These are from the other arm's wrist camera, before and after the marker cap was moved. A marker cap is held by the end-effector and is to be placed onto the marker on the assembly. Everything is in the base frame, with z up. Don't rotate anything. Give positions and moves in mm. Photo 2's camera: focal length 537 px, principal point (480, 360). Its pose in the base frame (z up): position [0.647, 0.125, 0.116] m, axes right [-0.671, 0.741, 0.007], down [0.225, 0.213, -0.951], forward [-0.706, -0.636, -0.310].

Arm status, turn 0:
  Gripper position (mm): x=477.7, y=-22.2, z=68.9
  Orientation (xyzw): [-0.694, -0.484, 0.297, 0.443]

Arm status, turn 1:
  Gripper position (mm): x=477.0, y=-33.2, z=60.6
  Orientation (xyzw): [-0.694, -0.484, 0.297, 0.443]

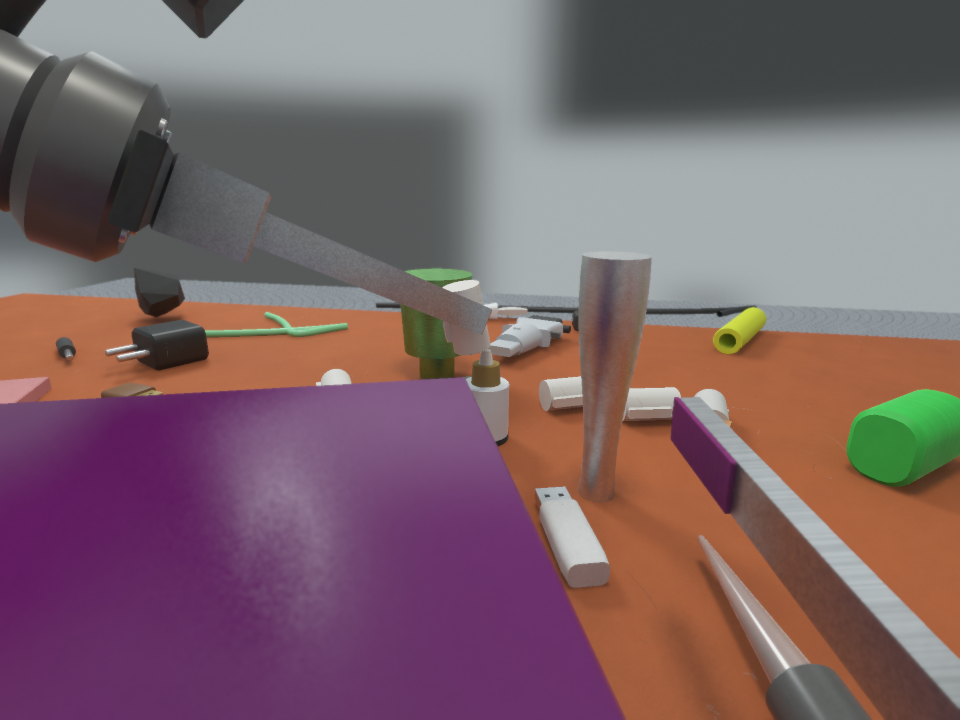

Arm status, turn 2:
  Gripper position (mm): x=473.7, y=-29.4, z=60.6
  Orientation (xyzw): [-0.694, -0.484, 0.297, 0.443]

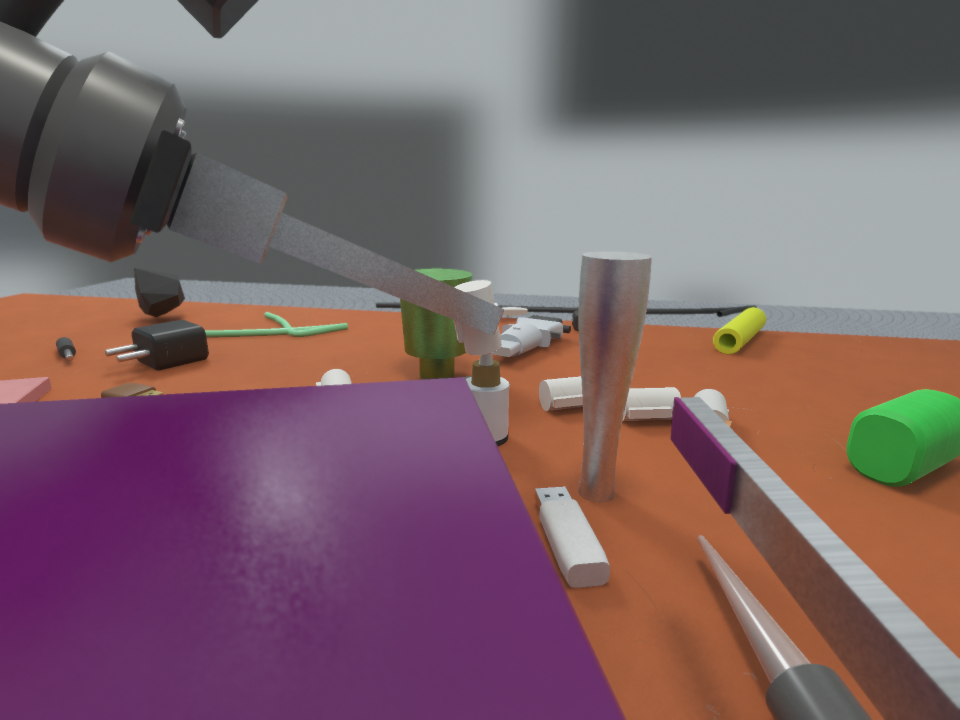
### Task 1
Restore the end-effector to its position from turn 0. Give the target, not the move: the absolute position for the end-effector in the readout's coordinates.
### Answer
x=477.7, y=-22.2, z=68.9
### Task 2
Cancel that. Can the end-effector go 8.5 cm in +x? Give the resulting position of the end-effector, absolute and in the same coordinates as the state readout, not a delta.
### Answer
x=558.7, y=-29.4, z=60.6
